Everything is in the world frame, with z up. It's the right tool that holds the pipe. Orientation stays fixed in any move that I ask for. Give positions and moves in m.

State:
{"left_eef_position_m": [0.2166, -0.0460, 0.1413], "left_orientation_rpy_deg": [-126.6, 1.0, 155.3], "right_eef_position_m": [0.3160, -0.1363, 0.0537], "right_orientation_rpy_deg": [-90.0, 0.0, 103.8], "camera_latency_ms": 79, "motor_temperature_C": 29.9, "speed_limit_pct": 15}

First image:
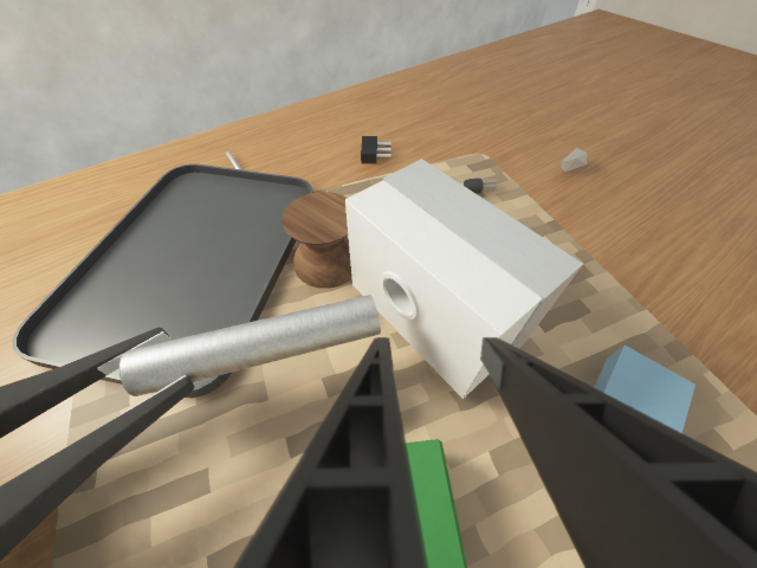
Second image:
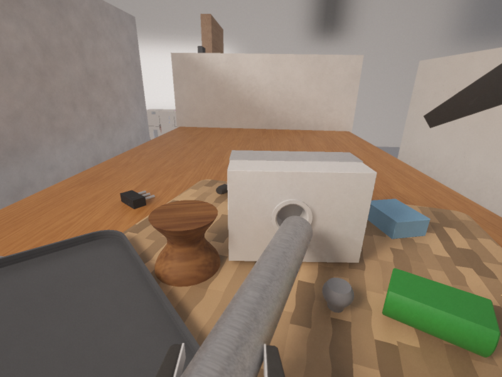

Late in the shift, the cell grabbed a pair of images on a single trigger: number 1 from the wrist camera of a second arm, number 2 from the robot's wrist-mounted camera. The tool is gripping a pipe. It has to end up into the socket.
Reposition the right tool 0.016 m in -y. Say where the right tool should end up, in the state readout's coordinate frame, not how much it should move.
[0.3160, -0.1523, 0.0537]
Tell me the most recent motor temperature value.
29.9 C
